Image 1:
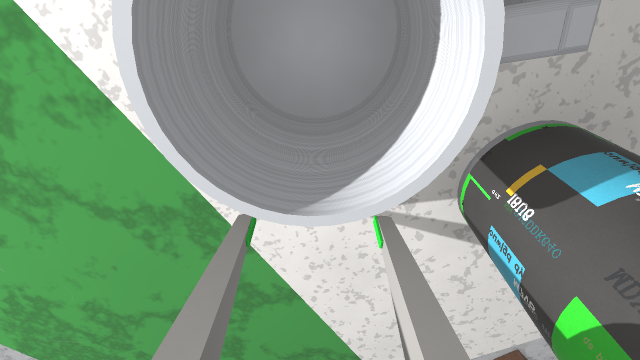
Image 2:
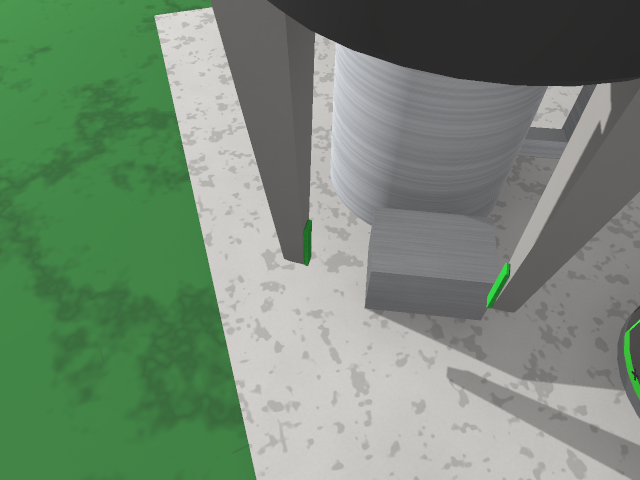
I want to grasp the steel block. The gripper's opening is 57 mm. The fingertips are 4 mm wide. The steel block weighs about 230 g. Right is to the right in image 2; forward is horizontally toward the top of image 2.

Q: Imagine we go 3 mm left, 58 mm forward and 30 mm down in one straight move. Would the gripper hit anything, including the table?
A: Yes
